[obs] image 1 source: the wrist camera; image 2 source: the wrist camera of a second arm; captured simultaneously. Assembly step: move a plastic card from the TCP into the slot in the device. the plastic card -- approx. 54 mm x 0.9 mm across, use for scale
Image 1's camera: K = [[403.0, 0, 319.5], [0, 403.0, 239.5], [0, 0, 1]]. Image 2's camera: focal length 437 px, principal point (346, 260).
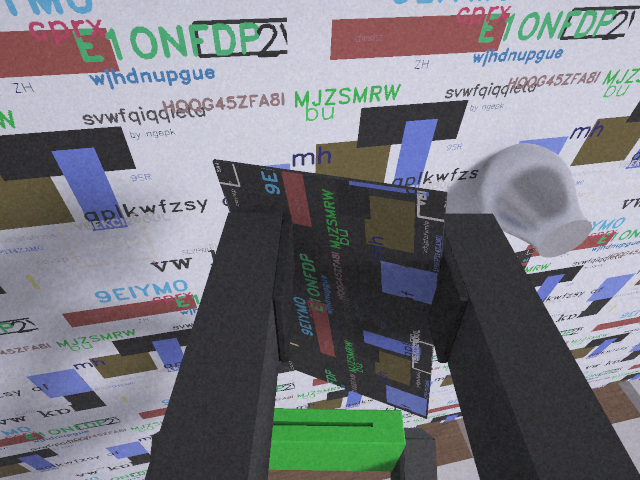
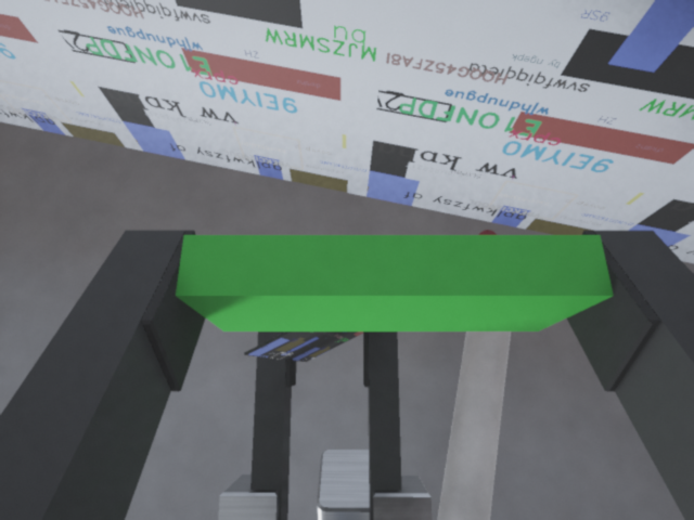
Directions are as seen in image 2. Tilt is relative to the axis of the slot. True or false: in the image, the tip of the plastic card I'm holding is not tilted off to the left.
False

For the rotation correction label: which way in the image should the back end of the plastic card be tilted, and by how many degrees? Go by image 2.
Left, 9°

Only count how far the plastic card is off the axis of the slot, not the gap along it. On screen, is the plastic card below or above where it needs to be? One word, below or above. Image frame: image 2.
above

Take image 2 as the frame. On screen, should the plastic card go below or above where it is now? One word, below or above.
below

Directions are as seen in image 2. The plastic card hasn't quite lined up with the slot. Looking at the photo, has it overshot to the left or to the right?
It has overshot to the left.

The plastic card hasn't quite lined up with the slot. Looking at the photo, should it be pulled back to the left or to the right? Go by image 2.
It should be pulled back to the right.

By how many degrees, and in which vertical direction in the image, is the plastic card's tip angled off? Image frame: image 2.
6° down

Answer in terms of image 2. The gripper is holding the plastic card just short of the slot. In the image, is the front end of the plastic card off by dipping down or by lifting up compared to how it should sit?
down

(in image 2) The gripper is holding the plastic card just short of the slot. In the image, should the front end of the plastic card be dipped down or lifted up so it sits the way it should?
up
